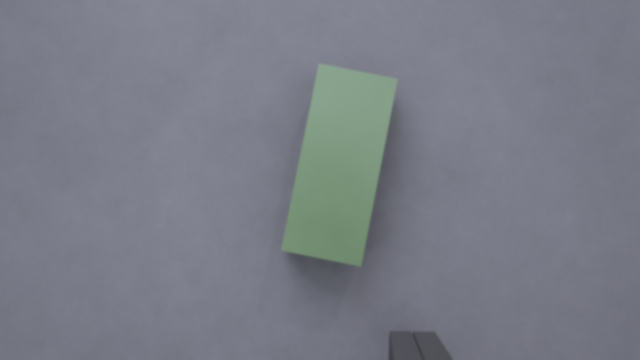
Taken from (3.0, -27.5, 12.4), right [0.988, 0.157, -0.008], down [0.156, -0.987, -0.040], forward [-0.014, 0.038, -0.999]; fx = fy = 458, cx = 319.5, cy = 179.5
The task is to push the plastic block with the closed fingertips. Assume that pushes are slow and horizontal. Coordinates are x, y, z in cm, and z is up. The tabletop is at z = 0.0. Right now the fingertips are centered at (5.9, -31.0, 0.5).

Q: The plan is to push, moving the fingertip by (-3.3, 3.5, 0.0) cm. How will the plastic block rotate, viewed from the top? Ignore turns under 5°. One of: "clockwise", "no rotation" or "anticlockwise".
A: clockwise
